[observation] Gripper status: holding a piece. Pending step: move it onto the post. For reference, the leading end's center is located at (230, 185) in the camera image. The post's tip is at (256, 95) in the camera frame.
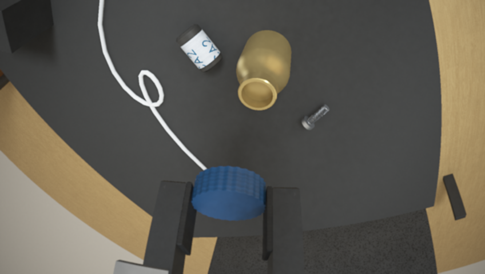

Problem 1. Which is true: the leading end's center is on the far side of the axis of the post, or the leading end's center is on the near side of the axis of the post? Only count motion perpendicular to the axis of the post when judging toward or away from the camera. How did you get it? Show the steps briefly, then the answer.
Leading end at (230, 185), post at (256, 95)
Gap along the axis ≈ 80.3 mm
Pushed straight on, it lands at (256, 87)
Its miss has a component of 7.7 px to the near side
Scale that way ≈ 1.19 px/mm
Offset = 7.7 / 1.19 = 6.5 mm
Final answer: Near side

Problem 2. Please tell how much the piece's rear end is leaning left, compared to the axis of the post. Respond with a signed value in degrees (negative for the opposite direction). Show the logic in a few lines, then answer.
Leading end at (230, 185)
10 mm back along its center line: (228, 205)
If it were straight, that would be at (225, 203)
The difference has a component of 3.6 px right
At about 2.33 px/mm, that's 3.6 / 2.33 = 1.5 mm
Its rear end leans asin(1.5 / 10) = 9° that way, so its leading end points left
Final answer: -9
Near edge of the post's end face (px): (261, 80)
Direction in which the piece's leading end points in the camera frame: [0.05, -0.77, 0.64]
